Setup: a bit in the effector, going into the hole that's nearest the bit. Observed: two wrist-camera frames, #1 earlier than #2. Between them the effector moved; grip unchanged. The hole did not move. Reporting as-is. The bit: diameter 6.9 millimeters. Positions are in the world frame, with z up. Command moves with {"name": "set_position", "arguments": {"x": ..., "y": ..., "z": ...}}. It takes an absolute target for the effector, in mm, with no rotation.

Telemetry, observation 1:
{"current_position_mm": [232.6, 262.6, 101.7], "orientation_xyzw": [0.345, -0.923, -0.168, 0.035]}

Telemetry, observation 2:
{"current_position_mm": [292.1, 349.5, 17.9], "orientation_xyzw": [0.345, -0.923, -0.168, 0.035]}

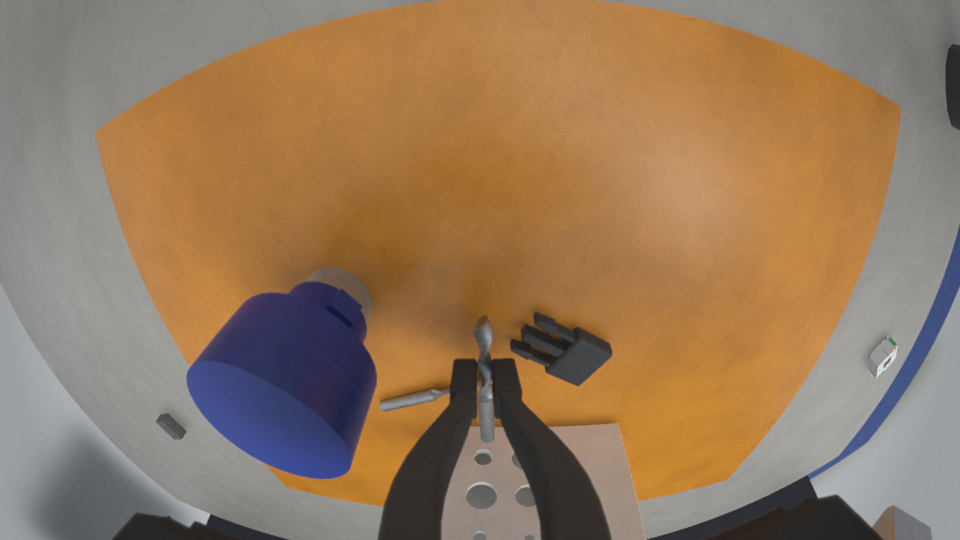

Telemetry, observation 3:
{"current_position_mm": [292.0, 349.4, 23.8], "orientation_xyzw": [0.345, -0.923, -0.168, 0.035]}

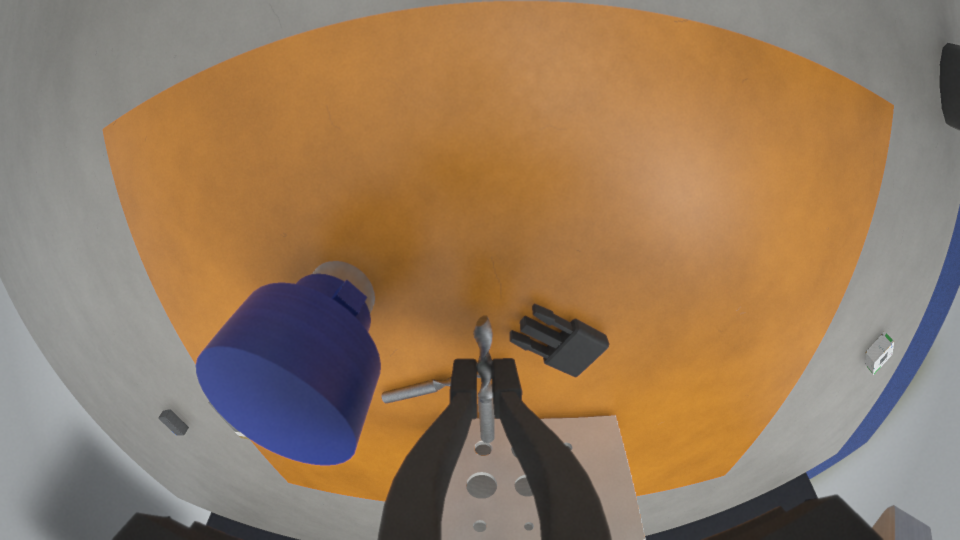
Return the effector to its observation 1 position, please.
{"name": "set_position", "arguments": {"x": 232.6, "y": 262.6, "z": 101.7}}
